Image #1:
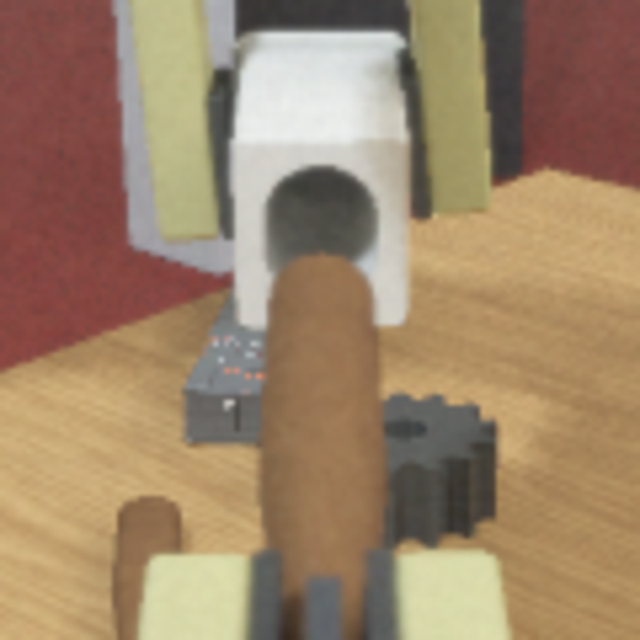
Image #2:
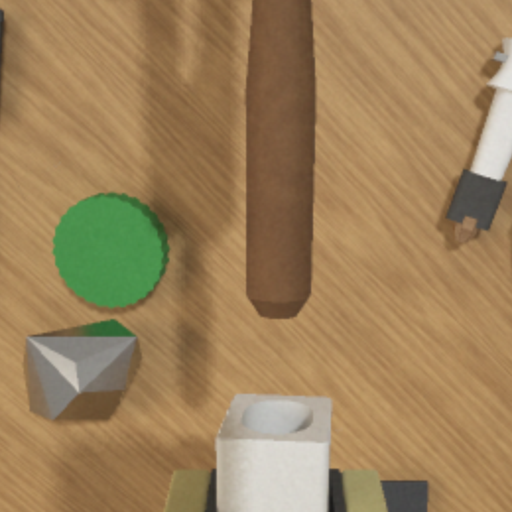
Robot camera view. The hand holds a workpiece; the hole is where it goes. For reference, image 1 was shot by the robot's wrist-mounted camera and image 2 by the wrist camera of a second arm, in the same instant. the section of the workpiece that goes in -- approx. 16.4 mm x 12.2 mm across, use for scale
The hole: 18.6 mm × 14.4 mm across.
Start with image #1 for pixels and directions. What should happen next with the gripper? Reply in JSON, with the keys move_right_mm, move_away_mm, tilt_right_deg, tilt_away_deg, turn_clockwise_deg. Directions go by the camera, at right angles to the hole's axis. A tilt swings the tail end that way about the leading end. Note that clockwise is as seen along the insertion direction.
{"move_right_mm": 0.0, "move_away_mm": 0.0, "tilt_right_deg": 0, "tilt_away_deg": 0, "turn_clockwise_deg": 0}
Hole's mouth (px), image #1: (321, 235)
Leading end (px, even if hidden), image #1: (321, 306)
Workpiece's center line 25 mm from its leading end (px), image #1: (322, 407)
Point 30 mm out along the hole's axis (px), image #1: (321, 338)
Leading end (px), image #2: (278, 313)
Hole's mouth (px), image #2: (277, 416)
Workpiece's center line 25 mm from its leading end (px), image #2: (280, 179)
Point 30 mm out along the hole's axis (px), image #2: (279, 269)
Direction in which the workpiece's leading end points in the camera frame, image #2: [-0.01, 0.95, 0.31]
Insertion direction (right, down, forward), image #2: [-0.01, 0.95, 0.31]
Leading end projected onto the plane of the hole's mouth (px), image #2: (277, 416)
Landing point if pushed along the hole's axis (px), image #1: (321, 235)
